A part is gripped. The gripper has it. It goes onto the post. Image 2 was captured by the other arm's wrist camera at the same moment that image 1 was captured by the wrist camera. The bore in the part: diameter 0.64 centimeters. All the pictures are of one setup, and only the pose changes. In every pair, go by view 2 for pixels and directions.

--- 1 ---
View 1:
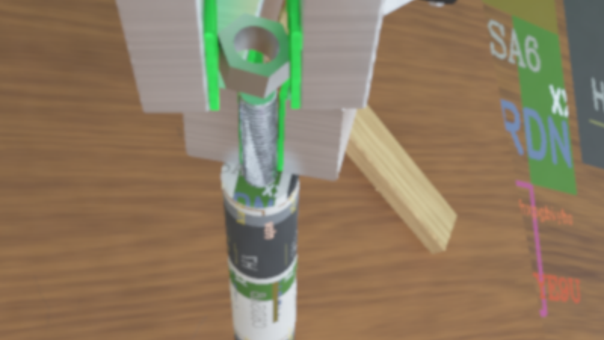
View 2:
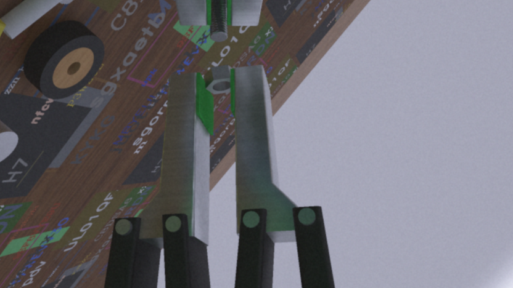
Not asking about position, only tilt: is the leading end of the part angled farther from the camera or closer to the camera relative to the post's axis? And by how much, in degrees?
farther, 2 deg

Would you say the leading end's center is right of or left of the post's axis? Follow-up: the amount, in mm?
0 mm
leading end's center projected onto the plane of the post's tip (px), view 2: (219,44)

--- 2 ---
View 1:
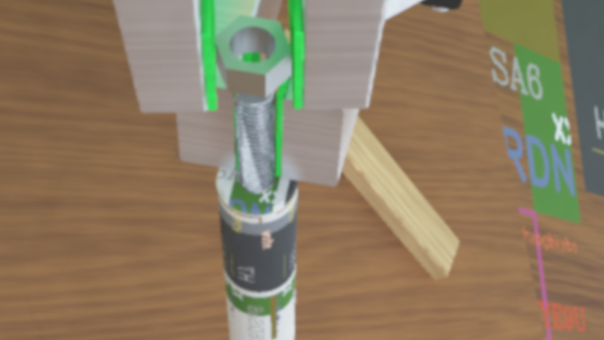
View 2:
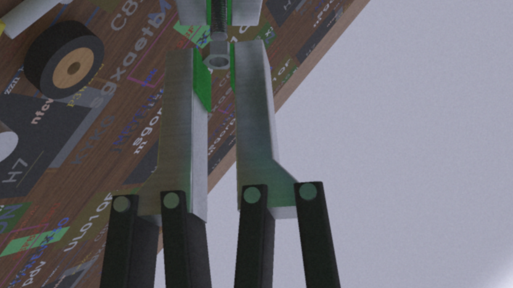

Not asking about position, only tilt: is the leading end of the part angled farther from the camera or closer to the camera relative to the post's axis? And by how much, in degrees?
0 deg

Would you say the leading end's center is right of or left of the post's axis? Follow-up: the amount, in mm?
0 mm
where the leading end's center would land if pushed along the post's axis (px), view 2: (218,37)

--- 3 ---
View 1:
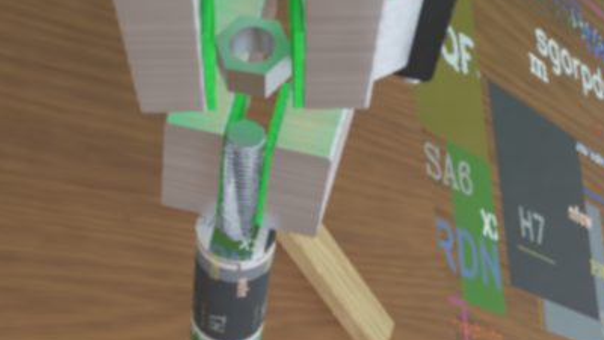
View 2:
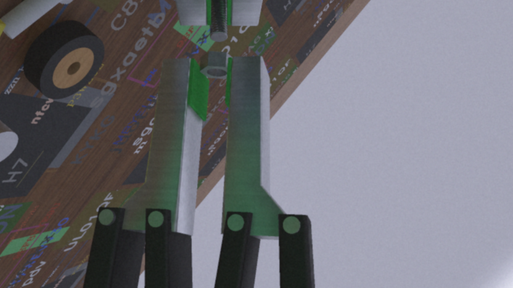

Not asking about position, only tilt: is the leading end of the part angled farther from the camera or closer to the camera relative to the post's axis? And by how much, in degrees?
closer, 6 deg

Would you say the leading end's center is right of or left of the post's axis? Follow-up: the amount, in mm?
0 mm
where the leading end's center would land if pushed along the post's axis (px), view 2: (217,31)

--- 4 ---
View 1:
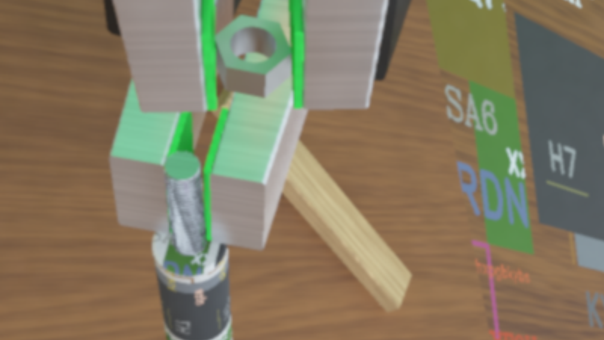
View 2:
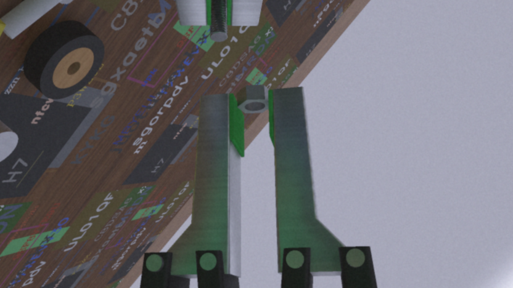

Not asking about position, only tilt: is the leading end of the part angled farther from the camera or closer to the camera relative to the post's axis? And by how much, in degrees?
farther, 1 deg

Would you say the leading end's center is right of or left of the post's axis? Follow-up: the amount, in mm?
right, 11 mm
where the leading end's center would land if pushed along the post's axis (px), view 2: (251,32)

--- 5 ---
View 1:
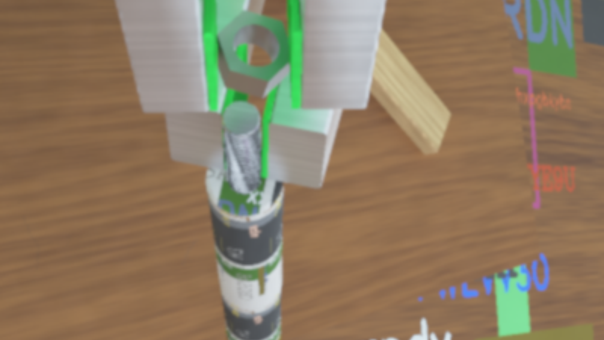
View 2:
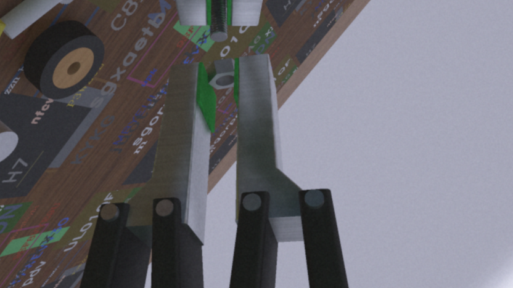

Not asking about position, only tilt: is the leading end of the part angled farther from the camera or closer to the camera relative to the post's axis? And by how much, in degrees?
farther, 3 deg

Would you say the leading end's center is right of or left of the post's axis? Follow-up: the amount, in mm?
right, 1 mm
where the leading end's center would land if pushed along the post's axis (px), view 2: (222,33)

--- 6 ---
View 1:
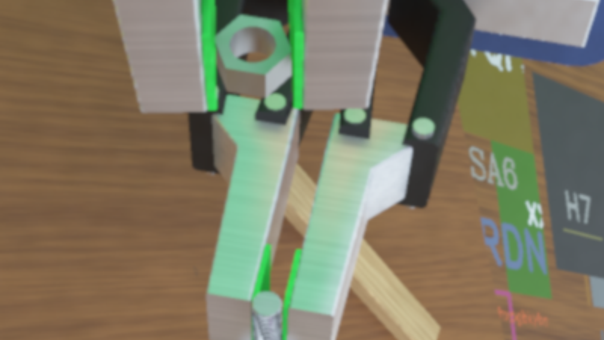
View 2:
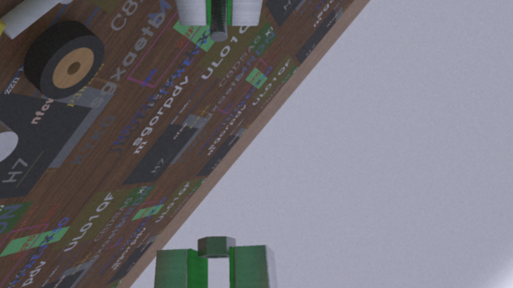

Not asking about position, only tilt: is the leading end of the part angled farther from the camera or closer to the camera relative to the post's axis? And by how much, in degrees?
0 deg

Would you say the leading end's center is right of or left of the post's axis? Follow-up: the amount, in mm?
left, 1 mm
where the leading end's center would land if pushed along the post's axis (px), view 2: (215,37)
